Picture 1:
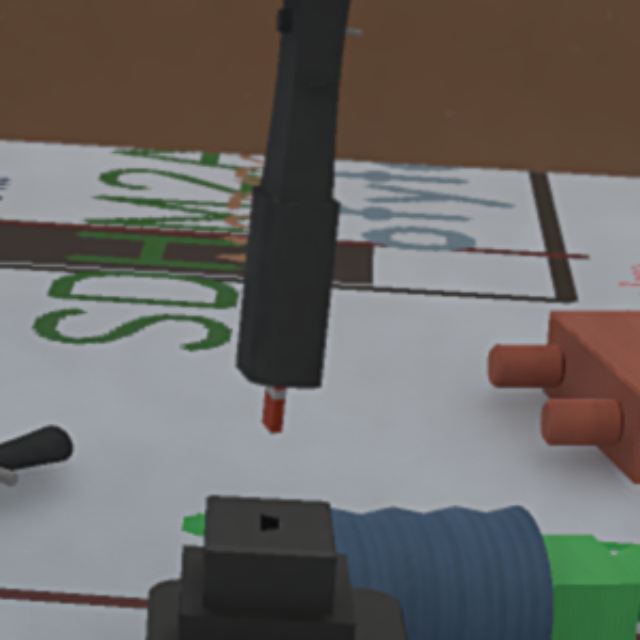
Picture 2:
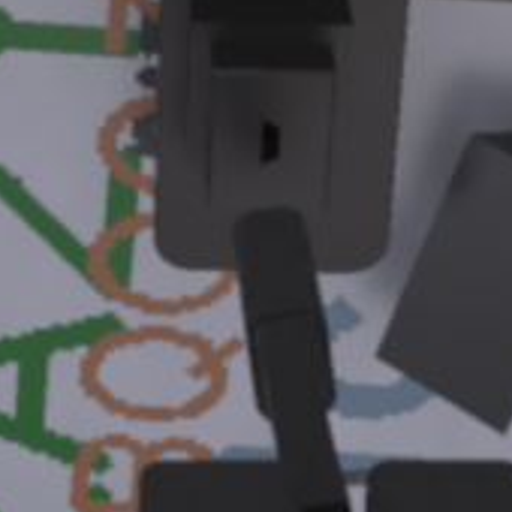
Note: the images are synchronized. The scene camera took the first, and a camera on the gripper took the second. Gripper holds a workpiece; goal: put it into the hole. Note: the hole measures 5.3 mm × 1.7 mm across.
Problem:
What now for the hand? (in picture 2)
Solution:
Swing the workpiece's tail end 3° to the left and 4° further from the camera, pivoting on its tip. Roll it 10° clockwise, as seen from its tail end. Shift the workpiece 0.8 mm to the right and 3.2 mm nearer to the camera. Then push it straight in.
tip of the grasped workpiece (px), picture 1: (272, 429)
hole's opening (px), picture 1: (270, 522)
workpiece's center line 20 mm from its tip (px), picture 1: (294, 210)
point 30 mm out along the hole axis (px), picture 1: (290, 205)
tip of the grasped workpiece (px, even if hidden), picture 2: (269, 231)
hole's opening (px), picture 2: (270, 143)
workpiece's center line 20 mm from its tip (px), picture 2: (289, 357)
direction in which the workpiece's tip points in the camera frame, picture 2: [-0.06, -0.32, 0.95]
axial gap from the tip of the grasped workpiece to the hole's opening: 10.0 mm
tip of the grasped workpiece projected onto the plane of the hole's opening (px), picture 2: (264, 172)
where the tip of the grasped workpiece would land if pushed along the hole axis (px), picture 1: (265, 533)
